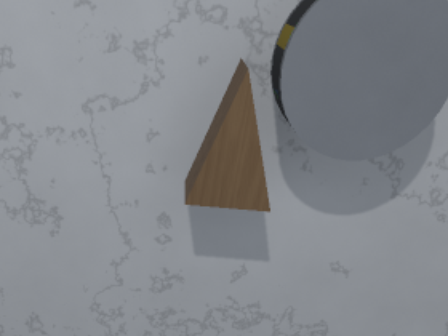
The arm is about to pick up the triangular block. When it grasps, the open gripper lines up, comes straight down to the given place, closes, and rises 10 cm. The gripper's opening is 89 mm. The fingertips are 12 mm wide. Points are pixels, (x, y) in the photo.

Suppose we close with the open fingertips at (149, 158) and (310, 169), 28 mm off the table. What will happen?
It's held firmly, and lifts cleanly.
